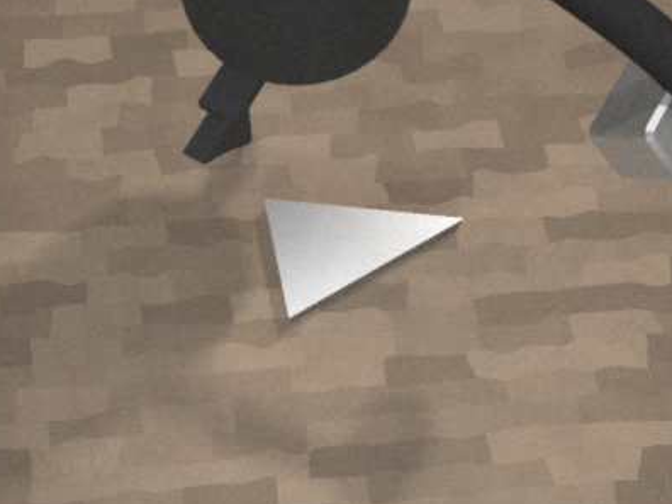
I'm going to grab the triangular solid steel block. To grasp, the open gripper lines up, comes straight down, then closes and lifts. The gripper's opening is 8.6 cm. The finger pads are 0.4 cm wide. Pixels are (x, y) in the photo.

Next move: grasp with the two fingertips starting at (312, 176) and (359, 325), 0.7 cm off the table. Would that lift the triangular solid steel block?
Yes
